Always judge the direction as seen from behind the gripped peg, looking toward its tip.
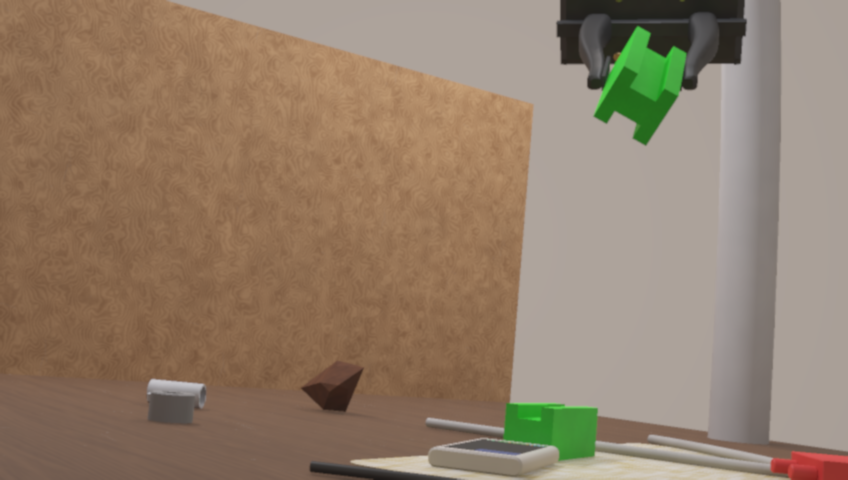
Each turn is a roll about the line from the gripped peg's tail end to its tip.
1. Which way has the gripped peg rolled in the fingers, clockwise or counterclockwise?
Counterclockwise
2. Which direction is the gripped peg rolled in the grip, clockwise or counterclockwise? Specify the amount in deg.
29° counterclockwise
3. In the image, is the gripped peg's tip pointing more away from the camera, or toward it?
Toward
